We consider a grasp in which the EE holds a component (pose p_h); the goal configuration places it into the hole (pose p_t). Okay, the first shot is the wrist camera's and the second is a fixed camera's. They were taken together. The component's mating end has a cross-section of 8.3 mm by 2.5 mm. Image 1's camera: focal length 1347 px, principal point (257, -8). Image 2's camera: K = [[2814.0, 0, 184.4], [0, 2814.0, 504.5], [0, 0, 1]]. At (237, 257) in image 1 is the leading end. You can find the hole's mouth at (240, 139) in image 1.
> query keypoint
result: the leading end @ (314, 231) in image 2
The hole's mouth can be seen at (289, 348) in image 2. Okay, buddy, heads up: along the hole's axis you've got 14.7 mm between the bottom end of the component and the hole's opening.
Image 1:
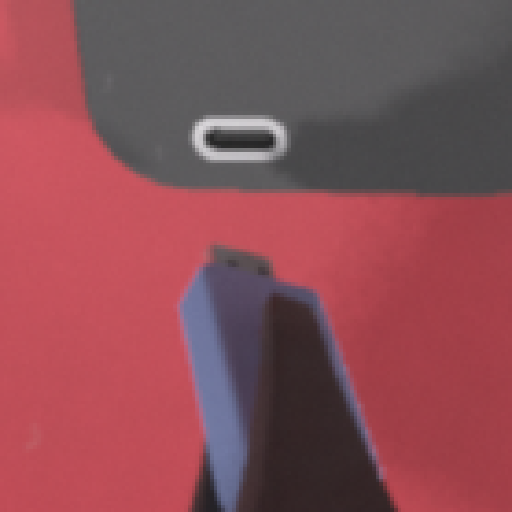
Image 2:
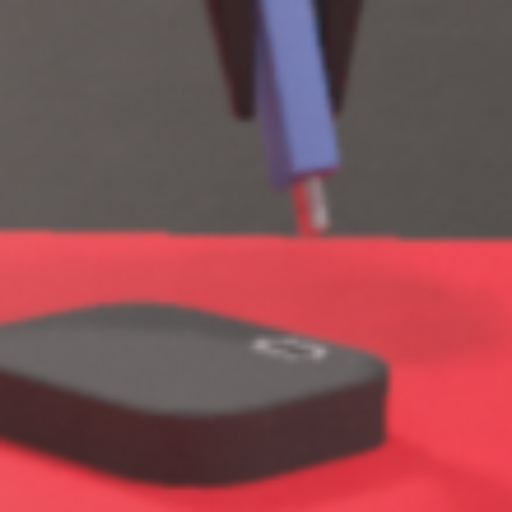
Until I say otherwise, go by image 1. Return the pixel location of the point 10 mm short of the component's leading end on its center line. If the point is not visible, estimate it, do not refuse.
(254, 317)
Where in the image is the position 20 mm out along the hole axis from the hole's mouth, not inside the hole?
(208, 235)
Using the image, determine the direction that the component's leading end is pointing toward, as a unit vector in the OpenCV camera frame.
[-0.19, -0.44, 0.88]
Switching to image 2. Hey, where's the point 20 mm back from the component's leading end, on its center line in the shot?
(288, 85)
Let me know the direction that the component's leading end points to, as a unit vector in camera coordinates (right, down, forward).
[0.18, 0.98, -0.01]
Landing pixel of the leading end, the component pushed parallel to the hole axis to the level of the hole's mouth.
(315, 338)
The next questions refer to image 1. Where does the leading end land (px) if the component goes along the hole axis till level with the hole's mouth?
(258, 186)
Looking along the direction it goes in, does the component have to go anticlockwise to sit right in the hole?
Yes
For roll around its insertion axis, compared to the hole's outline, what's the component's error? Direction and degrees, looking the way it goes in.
Clockwise 29.1°
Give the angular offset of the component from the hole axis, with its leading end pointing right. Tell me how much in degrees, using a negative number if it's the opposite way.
-19.6
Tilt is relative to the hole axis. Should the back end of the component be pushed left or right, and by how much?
Left, 19.6°
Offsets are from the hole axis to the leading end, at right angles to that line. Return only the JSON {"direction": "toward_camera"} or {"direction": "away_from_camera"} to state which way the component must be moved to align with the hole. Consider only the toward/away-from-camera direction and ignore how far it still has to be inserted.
{"direction": "toward_camera"}
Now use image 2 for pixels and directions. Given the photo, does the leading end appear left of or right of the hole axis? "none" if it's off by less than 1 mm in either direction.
right
